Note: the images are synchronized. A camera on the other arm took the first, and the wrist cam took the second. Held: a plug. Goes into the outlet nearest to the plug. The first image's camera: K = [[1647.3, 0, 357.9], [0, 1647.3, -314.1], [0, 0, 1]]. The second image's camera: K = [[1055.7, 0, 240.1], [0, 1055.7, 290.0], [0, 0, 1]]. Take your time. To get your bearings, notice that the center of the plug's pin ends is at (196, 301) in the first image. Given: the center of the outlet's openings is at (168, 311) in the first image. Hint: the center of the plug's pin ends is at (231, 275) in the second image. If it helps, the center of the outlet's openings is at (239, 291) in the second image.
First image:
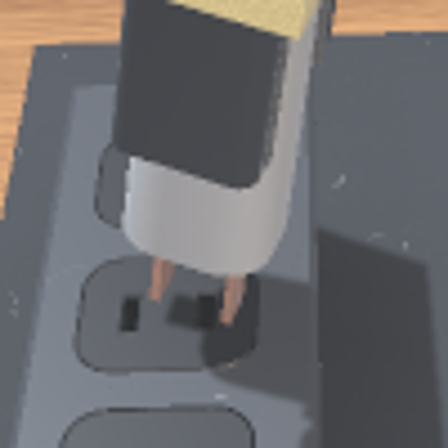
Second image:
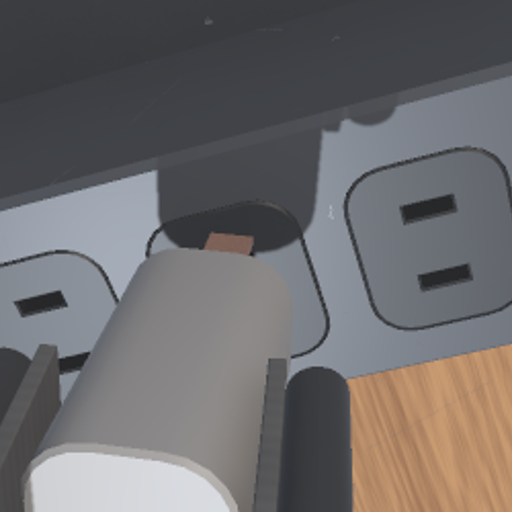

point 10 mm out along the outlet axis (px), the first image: (165, 268)
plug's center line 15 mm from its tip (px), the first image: (205, 229)
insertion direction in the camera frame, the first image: [0.00, 0.89, 0.46]
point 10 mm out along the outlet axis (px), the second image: (237, 329)
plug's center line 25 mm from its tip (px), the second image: (198, 362)
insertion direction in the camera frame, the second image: [0.03, -0.57, 0.82]
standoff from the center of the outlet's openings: 2.5 mm
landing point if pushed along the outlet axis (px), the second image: (231, 266)
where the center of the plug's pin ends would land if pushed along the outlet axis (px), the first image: (196, 311)
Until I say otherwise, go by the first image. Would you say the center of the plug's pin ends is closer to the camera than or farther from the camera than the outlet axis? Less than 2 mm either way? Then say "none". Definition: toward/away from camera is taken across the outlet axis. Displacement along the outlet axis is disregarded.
none
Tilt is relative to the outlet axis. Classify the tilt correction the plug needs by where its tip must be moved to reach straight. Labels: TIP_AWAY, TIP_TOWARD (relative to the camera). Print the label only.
TIP_AWAY
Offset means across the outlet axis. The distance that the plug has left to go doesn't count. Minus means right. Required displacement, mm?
4.7 mm
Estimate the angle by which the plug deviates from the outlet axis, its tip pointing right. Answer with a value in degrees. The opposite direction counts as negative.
-9
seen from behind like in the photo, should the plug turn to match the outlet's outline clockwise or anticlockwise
anticlockwise
